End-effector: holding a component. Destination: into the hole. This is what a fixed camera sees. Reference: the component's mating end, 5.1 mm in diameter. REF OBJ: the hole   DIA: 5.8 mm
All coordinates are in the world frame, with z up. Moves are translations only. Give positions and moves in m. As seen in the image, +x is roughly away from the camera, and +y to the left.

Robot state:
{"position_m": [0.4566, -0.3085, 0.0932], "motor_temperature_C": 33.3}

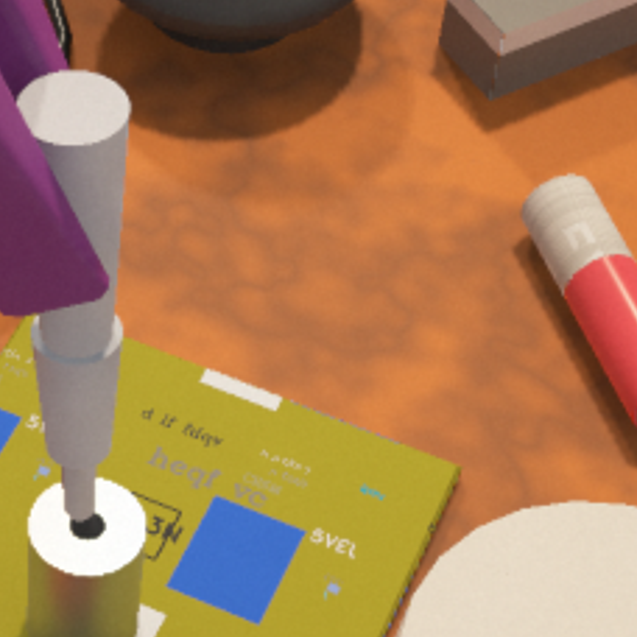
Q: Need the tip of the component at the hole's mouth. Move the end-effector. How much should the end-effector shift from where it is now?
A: [0.0043, -0.0015, -0.0103]
